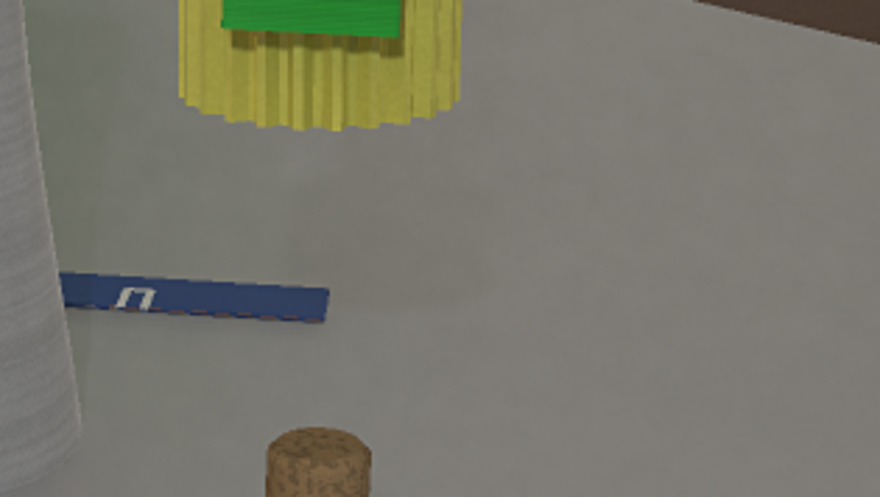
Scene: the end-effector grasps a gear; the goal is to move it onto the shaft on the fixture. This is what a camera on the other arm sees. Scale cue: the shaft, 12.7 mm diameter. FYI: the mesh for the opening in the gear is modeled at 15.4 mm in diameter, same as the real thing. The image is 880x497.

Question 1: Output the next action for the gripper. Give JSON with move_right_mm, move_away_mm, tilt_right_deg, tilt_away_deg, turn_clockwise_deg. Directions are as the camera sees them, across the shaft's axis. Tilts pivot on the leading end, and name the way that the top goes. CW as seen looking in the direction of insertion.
{"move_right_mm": 2.1, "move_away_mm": -8.8, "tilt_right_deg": 2, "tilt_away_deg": 0, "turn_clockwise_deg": 0}
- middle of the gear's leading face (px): (319, 93)
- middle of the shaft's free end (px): (319, 443)
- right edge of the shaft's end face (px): (362, 445)
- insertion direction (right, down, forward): [-0.06, 0.97, 0.25]
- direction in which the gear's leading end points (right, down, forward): [-0.02, 0.97, 0.26]
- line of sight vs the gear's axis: 75 degrees
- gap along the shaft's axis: 42 mm
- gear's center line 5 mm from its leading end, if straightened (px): (321, 53)
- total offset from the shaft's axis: 9 mm
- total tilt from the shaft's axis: 2 degrees
